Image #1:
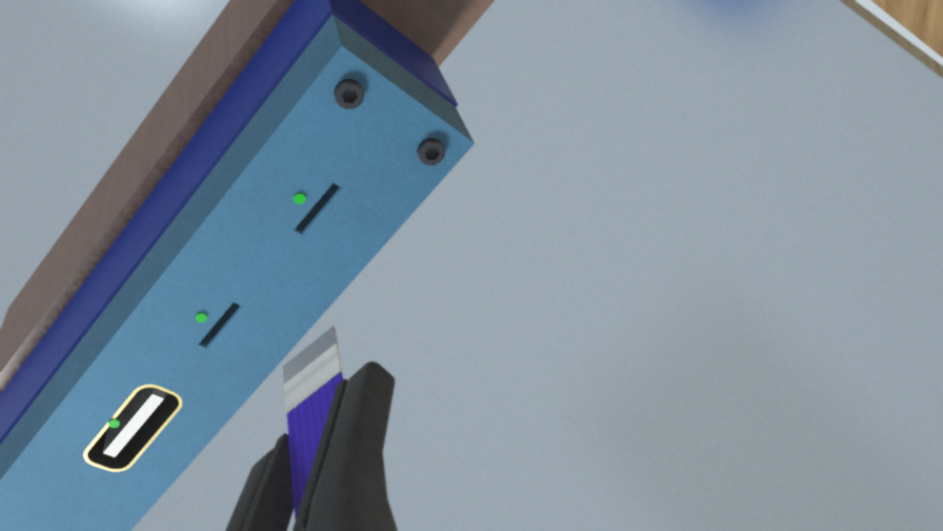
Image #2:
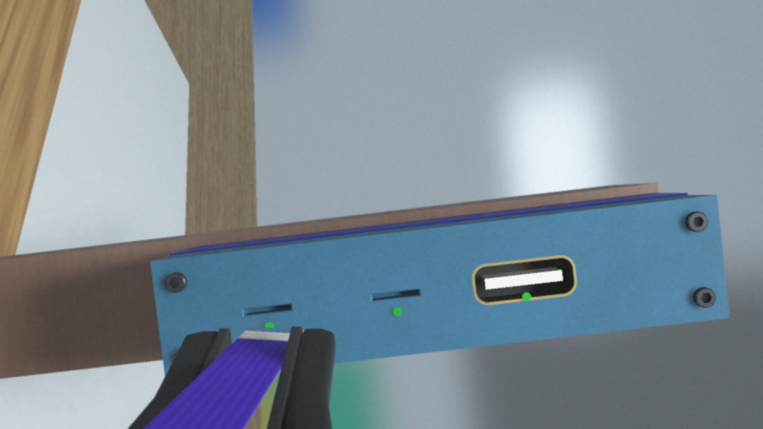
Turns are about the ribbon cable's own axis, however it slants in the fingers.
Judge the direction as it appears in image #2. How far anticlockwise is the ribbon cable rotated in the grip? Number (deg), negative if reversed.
-5

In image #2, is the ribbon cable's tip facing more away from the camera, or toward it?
away
